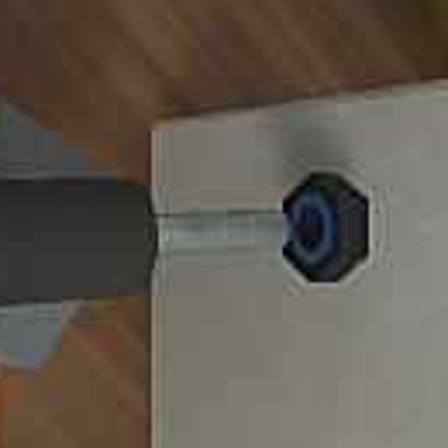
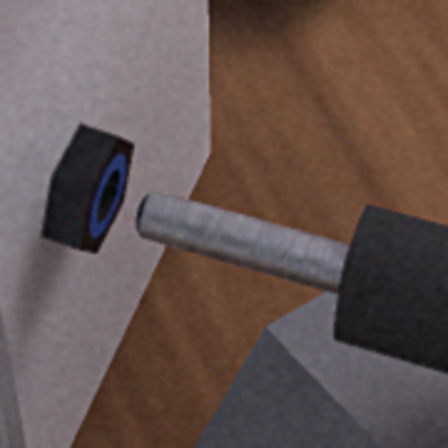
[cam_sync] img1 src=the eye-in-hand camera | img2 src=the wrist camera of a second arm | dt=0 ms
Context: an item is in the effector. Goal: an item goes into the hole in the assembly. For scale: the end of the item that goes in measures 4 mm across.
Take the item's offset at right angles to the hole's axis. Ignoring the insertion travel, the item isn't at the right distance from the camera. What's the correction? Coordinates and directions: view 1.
Bring it closer to the camera.

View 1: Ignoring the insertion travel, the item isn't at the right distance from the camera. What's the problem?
It's too far from the camera.
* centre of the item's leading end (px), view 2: (141, 212)

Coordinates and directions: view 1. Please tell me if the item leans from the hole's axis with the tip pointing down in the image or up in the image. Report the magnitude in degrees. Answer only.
up, 2°
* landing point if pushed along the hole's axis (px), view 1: (304, 229)
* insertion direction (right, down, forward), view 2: [-0.92, -0.25, 0.29]
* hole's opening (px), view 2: (108, 195)

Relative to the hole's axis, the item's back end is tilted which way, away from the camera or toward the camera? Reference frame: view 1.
toward

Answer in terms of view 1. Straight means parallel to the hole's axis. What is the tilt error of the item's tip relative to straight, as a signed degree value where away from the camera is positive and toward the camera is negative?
+2°
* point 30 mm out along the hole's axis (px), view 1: (35, 226)
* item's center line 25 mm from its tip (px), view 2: (439, 296)

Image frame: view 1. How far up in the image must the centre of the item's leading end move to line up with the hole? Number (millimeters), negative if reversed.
0.2

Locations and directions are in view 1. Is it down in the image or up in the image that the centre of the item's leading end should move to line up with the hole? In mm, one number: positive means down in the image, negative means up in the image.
-0.2
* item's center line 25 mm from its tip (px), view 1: (57, 240)
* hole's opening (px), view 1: (310, 227)
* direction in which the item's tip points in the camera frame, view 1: [0.78, -0.02, 0.62]
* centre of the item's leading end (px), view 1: (281, 229)
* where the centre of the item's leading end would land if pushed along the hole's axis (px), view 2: (109, 201)
